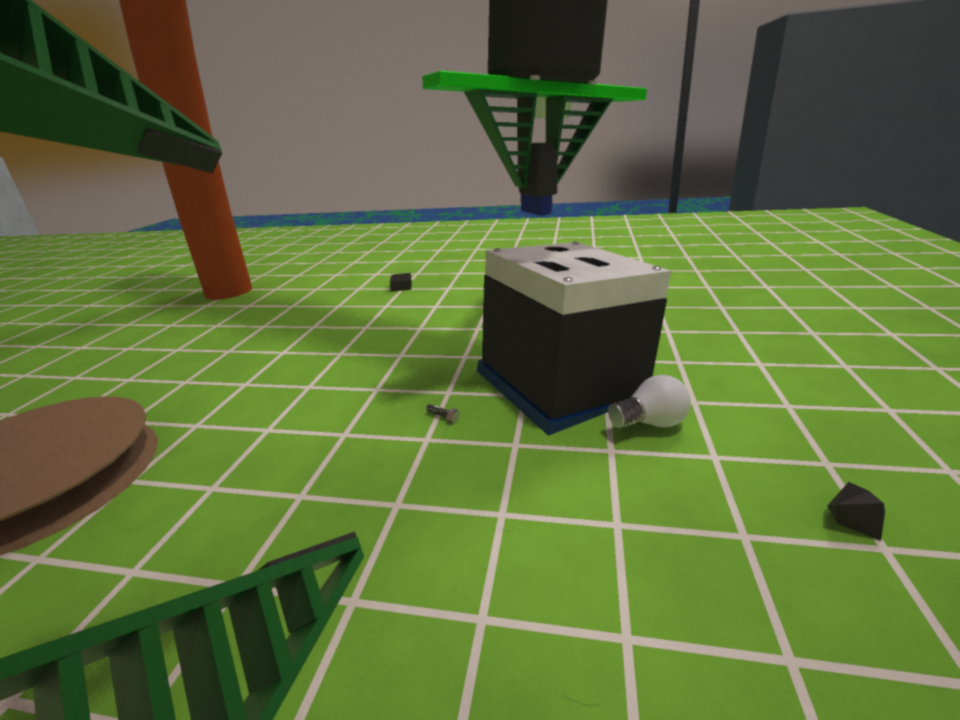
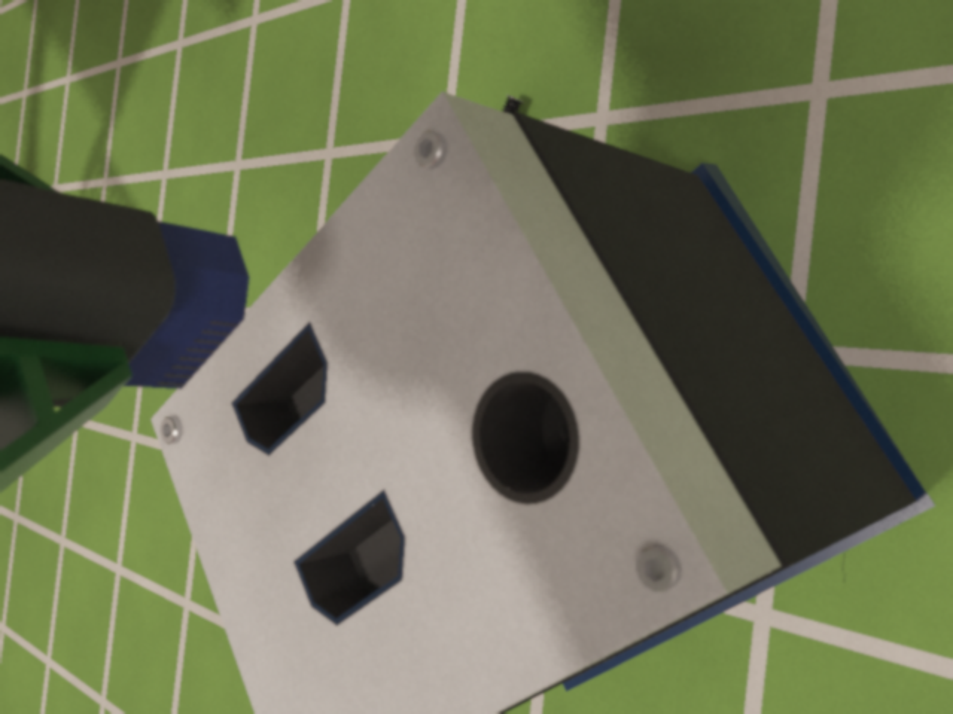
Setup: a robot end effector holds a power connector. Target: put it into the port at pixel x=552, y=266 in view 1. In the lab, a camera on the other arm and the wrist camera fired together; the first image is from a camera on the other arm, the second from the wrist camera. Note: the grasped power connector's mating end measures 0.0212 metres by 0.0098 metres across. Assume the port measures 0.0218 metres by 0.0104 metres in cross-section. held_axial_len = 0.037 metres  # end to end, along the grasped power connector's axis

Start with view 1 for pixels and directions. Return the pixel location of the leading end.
[537, 212]
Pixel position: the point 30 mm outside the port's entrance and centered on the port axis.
[557, 211]
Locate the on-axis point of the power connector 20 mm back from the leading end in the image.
[537, 175]
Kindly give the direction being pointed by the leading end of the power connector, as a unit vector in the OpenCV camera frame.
[0.06, 0.90, 0.44]
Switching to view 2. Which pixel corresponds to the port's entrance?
[282, 396]
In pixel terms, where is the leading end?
[203, 322]
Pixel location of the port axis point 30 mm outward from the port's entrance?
[98, 405]
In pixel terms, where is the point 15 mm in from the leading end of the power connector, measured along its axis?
[79, 308]
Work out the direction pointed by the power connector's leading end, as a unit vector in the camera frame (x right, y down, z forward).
[0.66, 0.07, 0.74]
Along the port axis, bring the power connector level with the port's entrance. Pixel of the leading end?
[363, 327]
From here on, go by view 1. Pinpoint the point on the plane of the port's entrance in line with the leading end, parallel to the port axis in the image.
[534, 257]
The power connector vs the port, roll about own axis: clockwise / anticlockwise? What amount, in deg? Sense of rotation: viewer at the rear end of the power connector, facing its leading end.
0 degrees
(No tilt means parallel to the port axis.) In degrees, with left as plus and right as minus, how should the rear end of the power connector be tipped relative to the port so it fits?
-4°
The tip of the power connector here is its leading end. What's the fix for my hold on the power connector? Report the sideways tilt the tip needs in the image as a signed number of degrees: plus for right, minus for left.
-4°
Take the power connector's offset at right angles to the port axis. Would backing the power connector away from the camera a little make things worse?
Yes
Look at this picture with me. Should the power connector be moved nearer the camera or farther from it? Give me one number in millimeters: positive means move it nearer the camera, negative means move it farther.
+18 mm
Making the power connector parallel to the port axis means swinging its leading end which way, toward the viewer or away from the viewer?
toward
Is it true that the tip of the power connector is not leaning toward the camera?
Yes
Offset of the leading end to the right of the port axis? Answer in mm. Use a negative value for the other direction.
-11
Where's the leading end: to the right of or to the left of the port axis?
left
